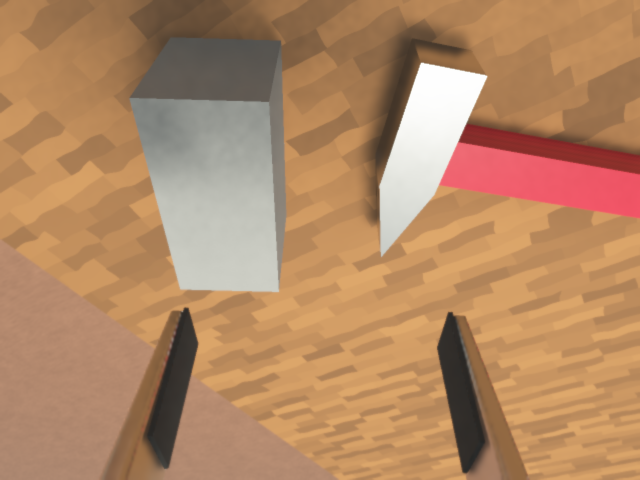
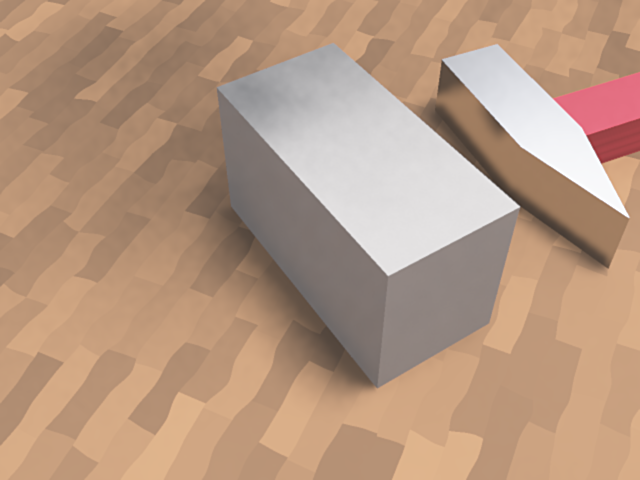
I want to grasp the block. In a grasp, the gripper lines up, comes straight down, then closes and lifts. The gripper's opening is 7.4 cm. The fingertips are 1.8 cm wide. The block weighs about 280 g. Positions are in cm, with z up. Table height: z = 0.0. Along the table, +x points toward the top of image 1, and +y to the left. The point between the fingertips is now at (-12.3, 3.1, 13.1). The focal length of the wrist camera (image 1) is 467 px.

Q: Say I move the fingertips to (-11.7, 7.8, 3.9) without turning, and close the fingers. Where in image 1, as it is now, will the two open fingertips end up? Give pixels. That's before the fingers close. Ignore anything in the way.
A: (129, 145) and (299, 147)

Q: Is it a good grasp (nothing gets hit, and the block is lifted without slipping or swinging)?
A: Yes
